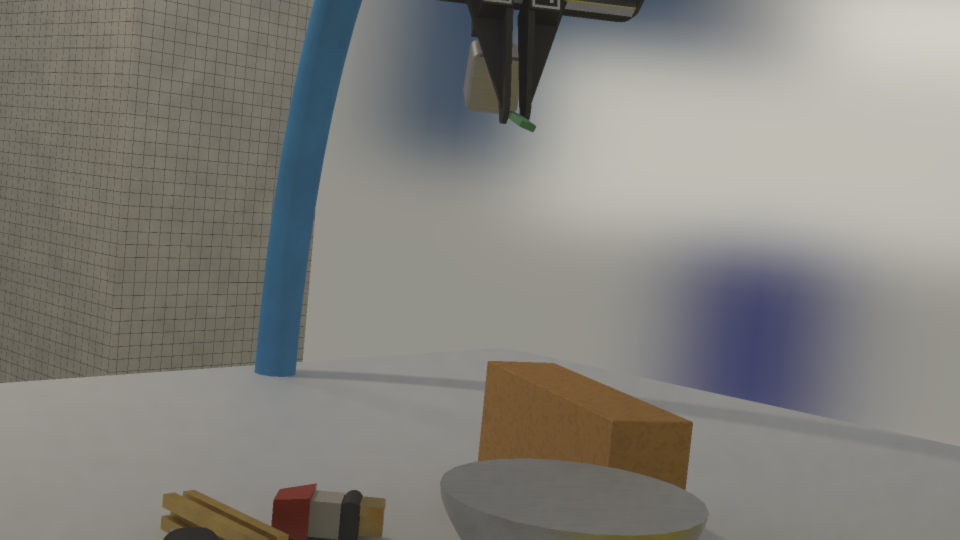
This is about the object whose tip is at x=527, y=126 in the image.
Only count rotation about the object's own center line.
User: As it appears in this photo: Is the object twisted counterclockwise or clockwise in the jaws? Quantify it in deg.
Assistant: Clockwise, 16.8°
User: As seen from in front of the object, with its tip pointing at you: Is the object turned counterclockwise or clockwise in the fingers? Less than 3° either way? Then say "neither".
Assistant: Clockwise
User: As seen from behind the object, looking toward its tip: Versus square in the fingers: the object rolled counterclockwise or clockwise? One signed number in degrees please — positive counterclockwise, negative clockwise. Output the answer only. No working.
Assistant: 16.8
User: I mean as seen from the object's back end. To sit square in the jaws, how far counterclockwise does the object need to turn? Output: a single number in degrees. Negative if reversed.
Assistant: -16.8
